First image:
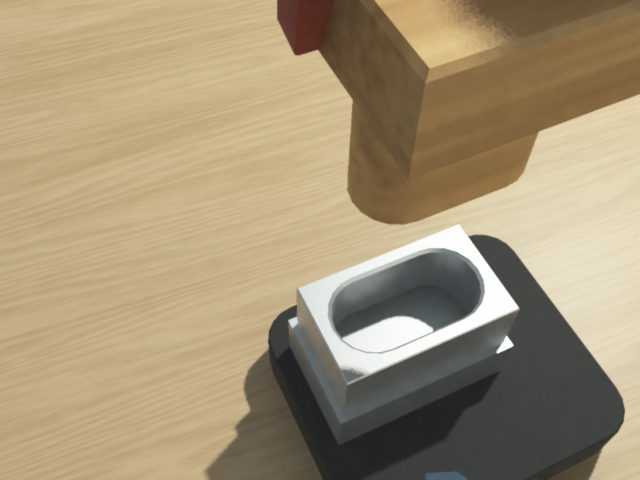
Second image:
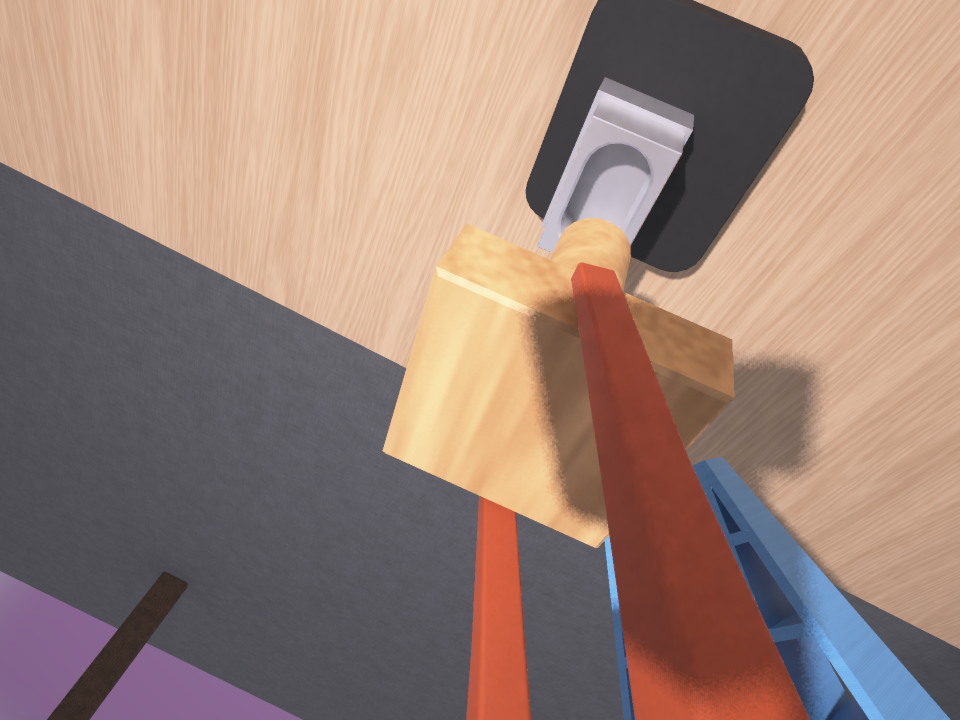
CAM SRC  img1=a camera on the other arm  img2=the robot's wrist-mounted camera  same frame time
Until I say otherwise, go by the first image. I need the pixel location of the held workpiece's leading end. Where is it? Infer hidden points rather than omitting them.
(437, 173)
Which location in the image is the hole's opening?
(407, 297)
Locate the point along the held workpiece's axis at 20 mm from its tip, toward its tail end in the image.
(452, 104)
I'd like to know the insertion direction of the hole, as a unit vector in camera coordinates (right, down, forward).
[-0.01, 0.57, 0.82]
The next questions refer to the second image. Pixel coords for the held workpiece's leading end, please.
(578, 279)
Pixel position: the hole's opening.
(602, 204)
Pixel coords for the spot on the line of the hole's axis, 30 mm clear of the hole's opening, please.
(589, 244)
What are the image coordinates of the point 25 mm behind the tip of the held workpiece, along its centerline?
(561, 330)
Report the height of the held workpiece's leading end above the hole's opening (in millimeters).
51.4 mm
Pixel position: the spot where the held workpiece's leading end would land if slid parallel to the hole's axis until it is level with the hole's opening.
(604, 203)
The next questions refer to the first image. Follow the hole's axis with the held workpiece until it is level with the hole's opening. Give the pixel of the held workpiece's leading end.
(409, 298)
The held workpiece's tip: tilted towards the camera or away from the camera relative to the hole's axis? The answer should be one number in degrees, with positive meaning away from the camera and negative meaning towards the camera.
0
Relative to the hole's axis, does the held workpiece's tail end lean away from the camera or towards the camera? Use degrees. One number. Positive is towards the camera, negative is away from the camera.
0
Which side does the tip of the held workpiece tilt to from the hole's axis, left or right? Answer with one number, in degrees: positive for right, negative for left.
0
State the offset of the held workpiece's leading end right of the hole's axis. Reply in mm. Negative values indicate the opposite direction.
0.6
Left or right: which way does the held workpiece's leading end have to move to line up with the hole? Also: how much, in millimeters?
left, 0.6 mm
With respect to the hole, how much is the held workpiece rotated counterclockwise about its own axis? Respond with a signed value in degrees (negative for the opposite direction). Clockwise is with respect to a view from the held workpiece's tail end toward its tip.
0
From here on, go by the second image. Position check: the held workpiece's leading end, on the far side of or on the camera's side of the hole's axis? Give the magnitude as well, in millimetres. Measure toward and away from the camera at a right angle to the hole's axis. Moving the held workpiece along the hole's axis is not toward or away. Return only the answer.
camera's side, 0.5 mm
